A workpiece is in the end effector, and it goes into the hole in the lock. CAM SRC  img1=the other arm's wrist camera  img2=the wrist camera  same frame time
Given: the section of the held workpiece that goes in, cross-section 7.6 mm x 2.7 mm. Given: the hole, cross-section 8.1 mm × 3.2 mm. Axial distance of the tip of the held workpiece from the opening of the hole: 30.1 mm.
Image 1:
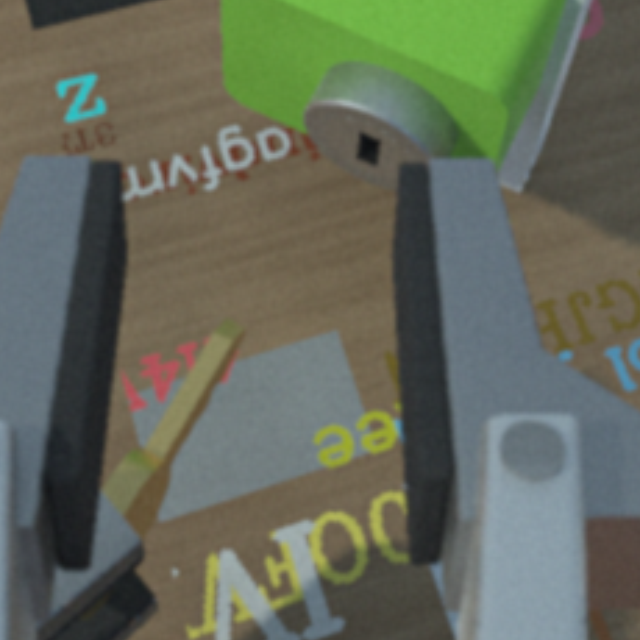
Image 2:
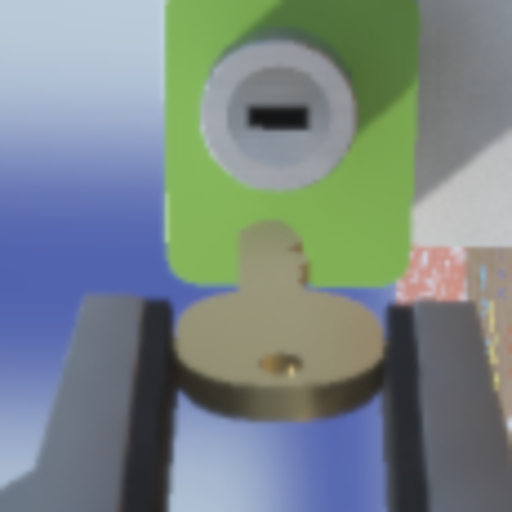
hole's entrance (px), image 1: (368, 149)
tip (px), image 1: (236, 325)
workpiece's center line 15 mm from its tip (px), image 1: (173, 432)
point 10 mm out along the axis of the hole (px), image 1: (336, 209)
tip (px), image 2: (271, 231)
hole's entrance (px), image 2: (278, 117)
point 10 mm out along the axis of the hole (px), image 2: (277, 140)
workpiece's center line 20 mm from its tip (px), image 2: (276, 312)
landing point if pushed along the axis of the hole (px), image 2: (277, 147)
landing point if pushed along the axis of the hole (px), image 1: (342, 136)
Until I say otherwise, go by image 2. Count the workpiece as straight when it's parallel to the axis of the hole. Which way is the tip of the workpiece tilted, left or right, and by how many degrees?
Left, 3 degrees
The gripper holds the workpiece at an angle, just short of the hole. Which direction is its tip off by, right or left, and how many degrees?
Left, 3 degrees
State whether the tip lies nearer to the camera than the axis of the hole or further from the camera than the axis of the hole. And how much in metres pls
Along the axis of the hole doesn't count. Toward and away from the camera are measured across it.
0.0041 m further
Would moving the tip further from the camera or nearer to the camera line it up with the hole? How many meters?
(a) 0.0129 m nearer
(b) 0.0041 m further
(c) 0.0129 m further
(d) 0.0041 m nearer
d
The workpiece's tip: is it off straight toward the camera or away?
Toward, by 2°.
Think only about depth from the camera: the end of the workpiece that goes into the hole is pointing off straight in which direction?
Toward the camera
